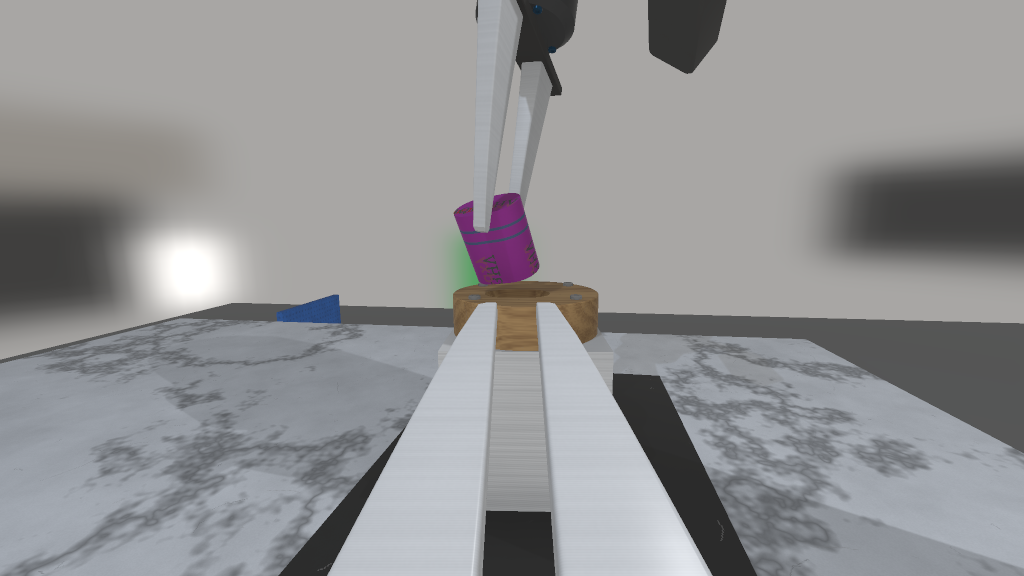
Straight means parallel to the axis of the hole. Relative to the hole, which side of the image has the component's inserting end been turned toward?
Right

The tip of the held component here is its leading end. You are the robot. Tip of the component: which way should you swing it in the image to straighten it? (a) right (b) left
b

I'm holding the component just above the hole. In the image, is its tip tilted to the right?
Yes

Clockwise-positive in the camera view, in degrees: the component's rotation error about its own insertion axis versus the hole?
17°

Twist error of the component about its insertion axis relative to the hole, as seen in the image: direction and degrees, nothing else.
clockwise 17°

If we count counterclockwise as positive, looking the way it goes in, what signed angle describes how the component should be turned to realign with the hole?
17°

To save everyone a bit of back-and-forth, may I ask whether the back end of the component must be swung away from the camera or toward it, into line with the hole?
Away

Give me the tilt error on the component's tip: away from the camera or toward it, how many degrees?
Away from the camera, 21°

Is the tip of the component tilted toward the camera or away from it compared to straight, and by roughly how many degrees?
Away from the camera, 21°

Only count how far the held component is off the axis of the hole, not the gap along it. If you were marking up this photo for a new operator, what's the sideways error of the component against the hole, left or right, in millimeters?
Left, 5.3 mm
